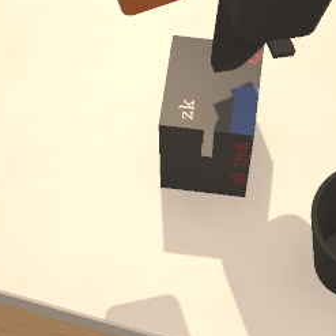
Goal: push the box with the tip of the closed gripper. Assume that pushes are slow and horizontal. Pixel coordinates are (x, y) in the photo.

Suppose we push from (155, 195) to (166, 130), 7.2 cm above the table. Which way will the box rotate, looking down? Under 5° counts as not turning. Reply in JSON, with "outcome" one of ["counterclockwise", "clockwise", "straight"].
{"outcome": "clockwise"}

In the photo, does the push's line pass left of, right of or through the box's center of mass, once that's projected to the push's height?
Left of it

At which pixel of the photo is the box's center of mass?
(210, 119)
